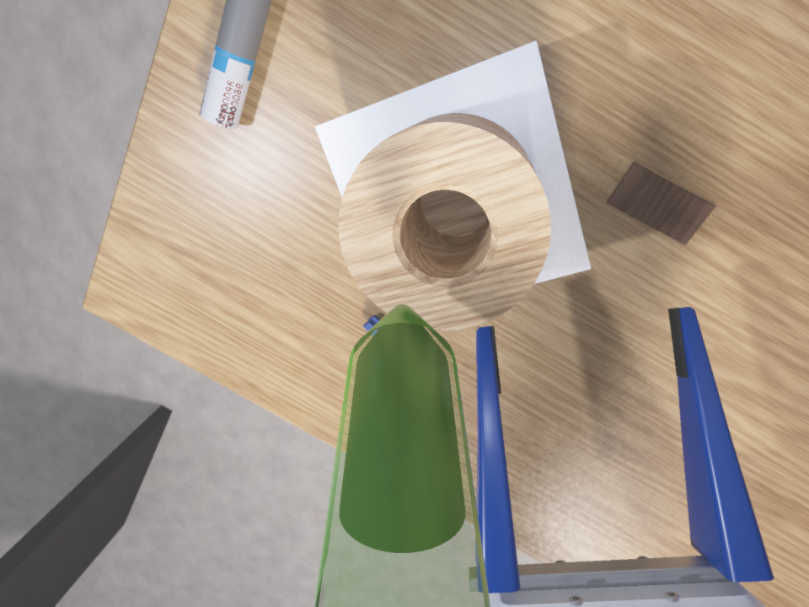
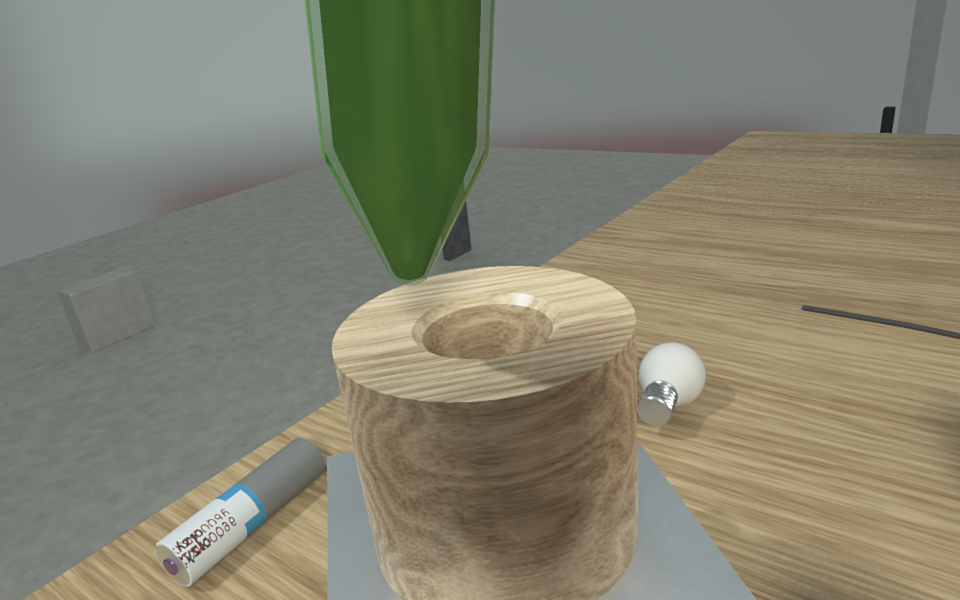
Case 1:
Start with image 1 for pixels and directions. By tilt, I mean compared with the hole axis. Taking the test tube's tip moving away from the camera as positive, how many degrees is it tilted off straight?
-6°
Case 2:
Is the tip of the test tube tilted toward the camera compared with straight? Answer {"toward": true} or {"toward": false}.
{"toward": true}
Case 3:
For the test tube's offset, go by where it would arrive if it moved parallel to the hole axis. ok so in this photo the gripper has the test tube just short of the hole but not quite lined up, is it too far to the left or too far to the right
too far to the left
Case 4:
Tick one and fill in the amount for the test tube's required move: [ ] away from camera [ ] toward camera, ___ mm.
Toward camera, 20 mm
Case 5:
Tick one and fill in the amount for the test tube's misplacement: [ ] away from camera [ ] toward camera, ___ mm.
Away from camera, 20 mm
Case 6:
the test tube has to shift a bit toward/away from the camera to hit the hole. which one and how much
toward, 20 mm
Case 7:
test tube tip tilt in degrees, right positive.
-12
